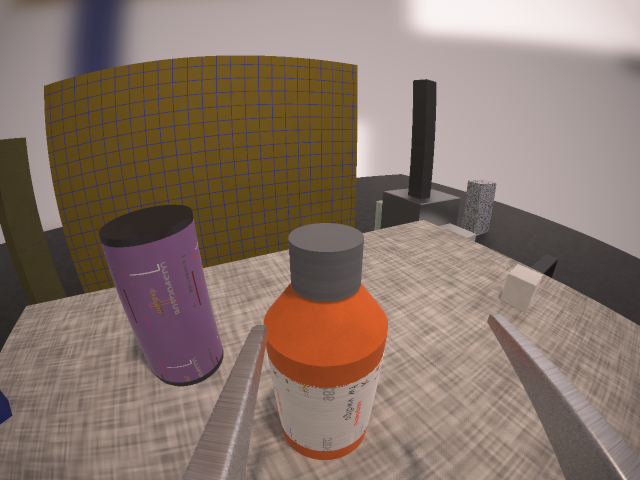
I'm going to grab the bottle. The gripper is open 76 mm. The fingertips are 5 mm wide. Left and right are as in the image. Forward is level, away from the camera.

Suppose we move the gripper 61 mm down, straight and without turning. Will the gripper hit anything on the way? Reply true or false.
false

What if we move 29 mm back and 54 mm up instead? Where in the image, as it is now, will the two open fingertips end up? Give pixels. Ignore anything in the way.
(201, 166) and (603, 188)

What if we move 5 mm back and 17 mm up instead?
(258, 294) and (509, 284)

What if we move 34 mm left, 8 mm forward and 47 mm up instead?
(153, 180) and (412, 173)

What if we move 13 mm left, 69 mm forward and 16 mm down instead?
(266, 268) and (401, 266)

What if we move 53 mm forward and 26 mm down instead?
(288, 300) and (428, 296)

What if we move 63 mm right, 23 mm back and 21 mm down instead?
(461, 412) and (595, 365)

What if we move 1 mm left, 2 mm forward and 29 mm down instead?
(275, 380) and (461, 368)
